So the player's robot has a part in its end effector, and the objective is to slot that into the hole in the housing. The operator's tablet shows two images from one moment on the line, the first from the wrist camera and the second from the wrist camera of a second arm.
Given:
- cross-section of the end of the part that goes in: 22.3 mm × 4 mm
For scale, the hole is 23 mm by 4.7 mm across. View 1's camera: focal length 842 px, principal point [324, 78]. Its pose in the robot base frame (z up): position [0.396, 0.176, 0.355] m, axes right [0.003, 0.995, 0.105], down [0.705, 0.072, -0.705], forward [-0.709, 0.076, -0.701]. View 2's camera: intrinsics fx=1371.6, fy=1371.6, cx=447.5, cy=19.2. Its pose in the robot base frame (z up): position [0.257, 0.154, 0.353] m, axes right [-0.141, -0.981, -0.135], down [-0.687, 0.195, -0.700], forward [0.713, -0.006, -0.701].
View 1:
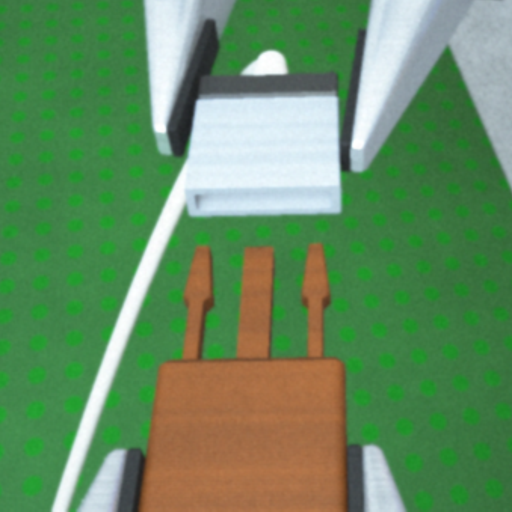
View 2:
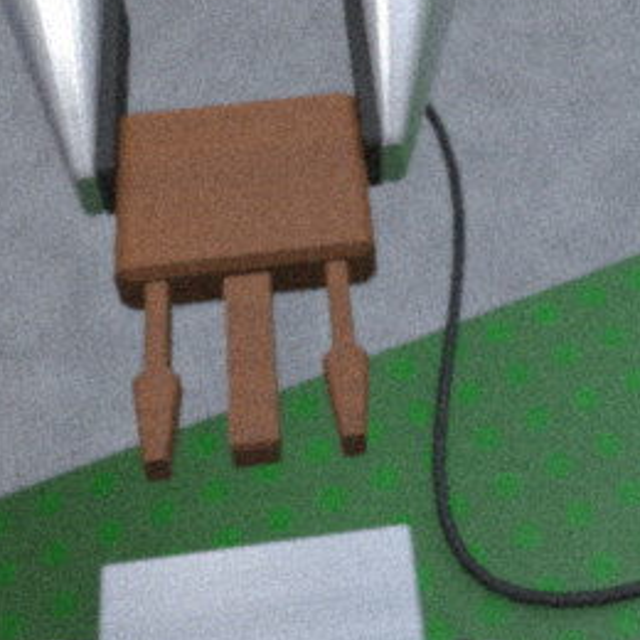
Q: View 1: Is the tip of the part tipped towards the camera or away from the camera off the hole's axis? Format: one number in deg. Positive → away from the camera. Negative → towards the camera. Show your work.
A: Tip at [260, 251]
30 mm back along its center line: [248, 441]
If it were straight, that would be at [248, 441]
The difference has a component of 0.0 px away from the camera
At about 3.0 px/mm, that's 0.0 / 3.0 = 0.0 mm
Its tail end leans asin(0.0 / 30) = 0° that way
So: 0
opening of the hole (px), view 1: [263, 201]
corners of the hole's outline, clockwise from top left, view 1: [193, 194], [331, 191], [332, 207], [197, 210]
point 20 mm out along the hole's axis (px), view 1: [256, 307]
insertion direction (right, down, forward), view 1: [0.00, -0.70, 0.71]
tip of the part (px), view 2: [256, 458]
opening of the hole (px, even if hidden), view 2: [261, 565]
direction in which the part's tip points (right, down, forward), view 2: [0.14, 0.69, -0.71]
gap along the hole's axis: 10.1 mm
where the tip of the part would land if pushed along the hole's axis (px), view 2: [261, 565]
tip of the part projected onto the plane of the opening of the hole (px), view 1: [263, 201]
